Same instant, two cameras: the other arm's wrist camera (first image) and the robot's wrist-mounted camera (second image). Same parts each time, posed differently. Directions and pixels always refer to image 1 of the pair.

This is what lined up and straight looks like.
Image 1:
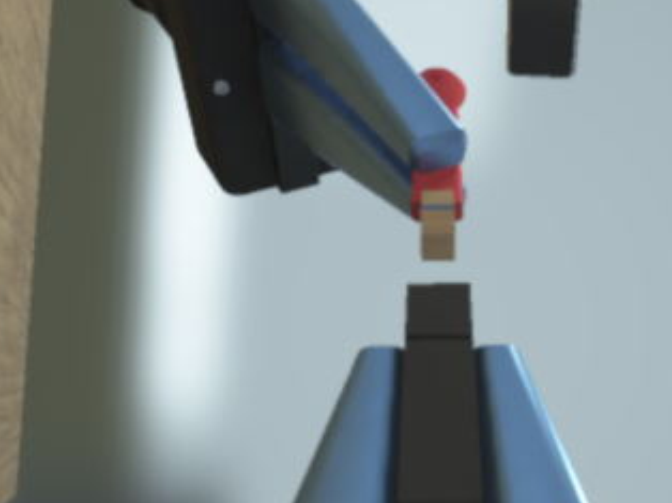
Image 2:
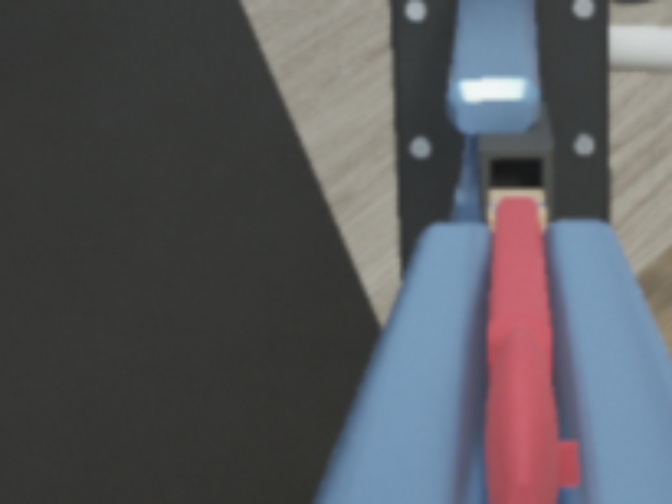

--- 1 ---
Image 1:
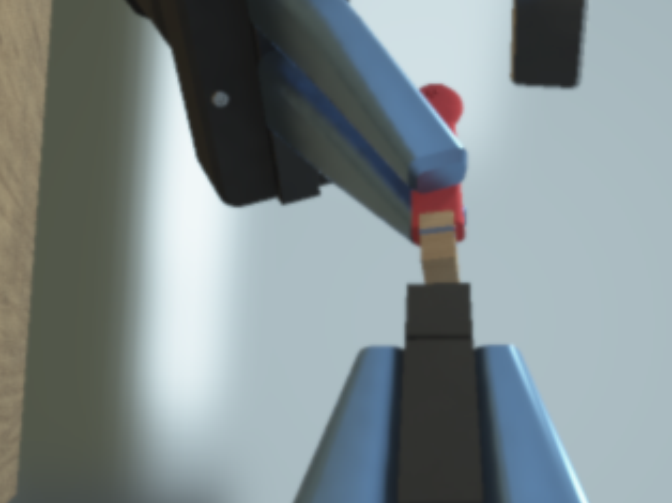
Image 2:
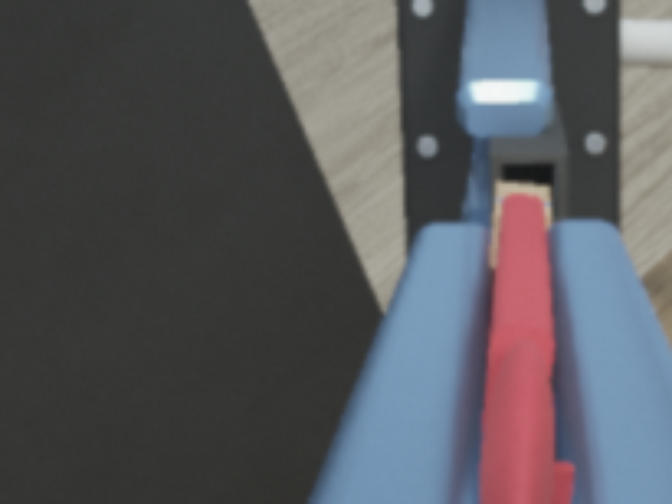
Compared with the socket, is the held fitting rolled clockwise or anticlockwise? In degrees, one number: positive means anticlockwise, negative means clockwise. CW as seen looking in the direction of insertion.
-7
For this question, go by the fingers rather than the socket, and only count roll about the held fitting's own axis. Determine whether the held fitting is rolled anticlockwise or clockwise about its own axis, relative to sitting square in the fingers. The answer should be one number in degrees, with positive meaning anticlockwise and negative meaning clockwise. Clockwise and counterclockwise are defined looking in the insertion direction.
-7
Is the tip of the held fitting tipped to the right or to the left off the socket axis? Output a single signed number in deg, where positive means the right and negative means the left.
+1
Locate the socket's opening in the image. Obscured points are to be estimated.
(438, 306)
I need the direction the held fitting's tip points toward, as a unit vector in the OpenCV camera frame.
[0.03, 0.64, -0.77]
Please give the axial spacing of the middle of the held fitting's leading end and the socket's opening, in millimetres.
11.9 mm

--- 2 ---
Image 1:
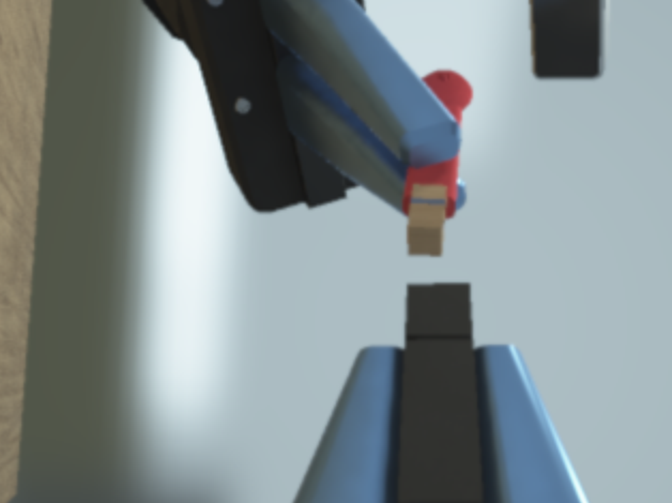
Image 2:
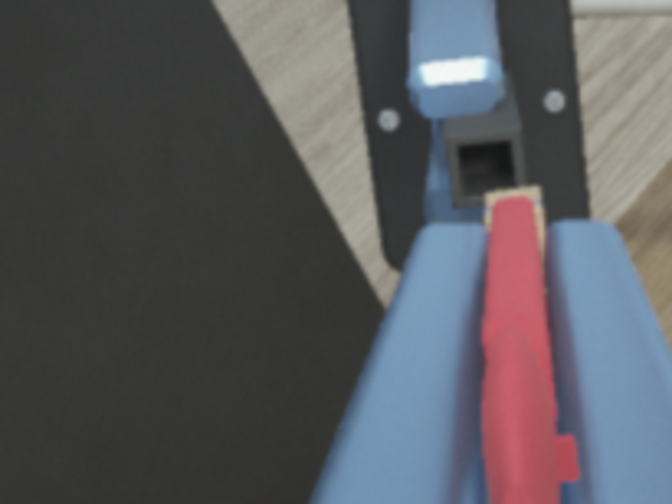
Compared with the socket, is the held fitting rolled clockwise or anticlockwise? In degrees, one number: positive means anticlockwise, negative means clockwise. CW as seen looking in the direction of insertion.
+2
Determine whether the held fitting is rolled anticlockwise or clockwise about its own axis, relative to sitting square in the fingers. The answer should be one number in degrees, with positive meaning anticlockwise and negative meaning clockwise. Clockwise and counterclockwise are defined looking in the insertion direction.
+7
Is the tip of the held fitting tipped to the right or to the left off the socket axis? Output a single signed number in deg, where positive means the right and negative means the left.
-3
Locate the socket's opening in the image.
(438, 306)
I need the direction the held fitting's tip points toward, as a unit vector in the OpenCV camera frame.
[-0.05, 0.62, -0.78]
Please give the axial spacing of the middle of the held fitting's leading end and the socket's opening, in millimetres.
15.3 mm

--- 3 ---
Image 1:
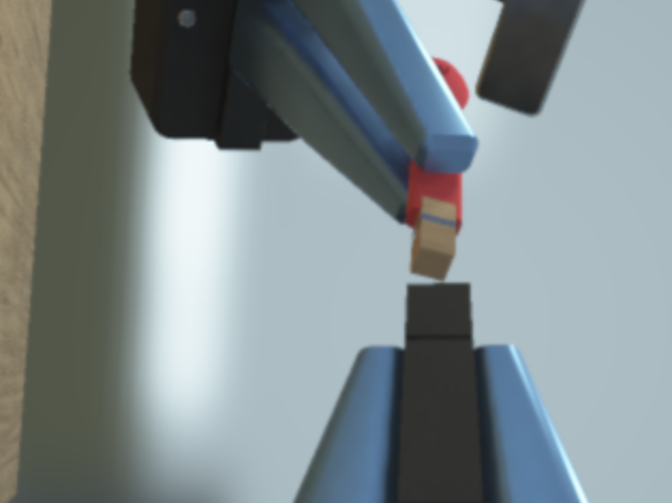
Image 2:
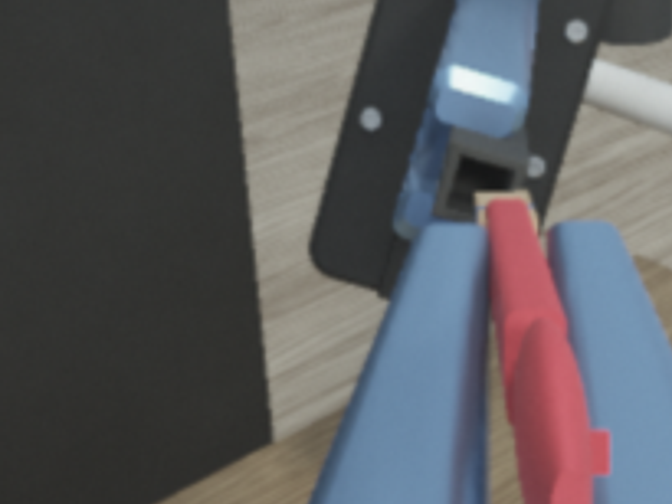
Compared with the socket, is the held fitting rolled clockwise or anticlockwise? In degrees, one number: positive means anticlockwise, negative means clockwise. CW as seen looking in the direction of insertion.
+18
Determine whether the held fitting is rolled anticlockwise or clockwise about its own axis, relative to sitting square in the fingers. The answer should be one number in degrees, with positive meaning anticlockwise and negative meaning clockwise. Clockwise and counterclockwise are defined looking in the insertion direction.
0
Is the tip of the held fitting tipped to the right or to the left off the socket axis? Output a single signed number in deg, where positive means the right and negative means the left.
-1
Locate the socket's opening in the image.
(438, 306)
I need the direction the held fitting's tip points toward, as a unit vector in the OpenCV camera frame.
[-0.02, 0.67, -0.74]
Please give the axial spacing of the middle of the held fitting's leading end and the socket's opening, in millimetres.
7.9 mm

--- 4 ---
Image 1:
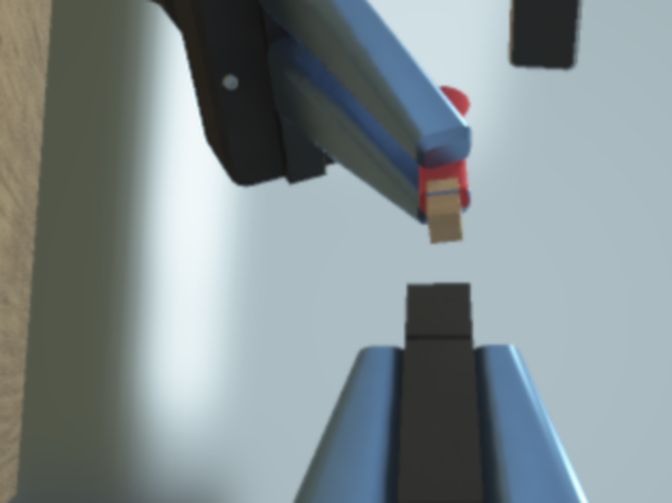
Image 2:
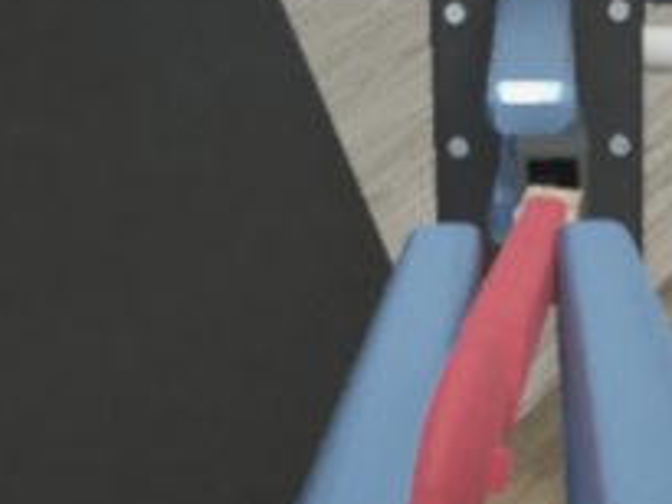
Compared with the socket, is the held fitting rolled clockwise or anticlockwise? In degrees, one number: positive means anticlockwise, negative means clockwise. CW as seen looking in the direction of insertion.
-6
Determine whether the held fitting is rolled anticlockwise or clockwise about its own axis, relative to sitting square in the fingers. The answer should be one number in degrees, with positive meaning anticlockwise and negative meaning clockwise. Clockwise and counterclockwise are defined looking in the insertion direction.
-6
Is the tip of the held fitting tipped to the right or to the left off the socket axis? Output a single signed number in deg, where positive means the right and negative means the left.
0
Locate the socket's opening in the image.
(438, 306)
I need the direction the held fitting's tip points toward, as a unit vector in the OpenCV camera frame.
[0.01, 0.57, -0.82]
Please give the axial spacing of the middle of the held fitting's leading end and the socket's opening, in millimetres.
24.9 mm

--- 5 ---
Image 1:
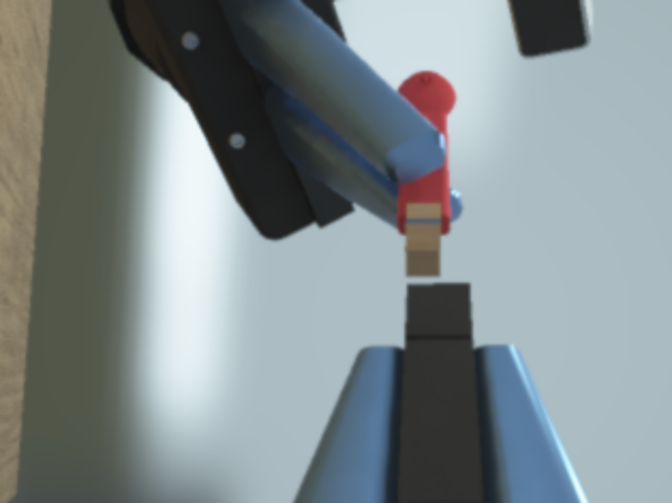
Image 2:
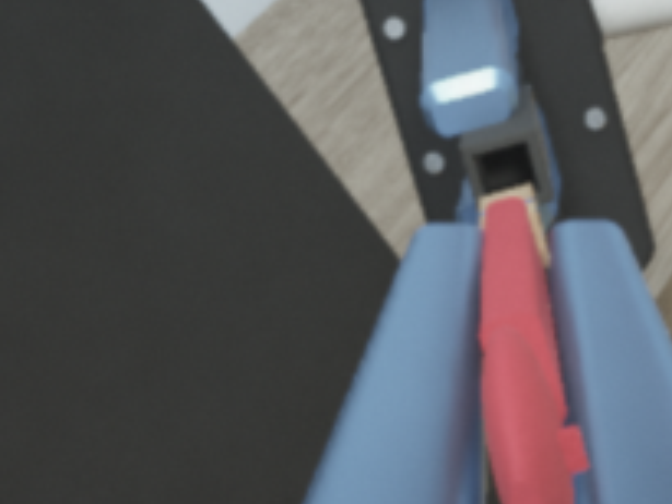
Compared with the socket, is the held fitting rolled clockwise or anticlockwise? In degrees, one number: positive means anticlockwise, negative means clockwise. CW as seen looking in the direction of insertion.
0
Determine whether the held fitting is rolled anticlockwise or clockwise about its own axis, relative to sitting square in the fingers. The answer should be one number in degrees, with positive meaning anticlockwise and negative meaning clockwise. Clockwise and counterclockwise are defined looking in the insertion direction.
+15
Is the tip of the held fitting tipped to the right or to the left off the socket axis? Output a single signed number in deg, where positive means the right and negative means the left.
0
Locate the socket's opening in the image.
(438, 306)
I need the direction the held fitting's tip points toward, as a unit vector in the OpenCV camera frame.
[0.01, 0.66, -0.75]
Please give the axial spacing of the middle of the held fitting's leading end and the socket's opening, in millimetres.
12.8 mm
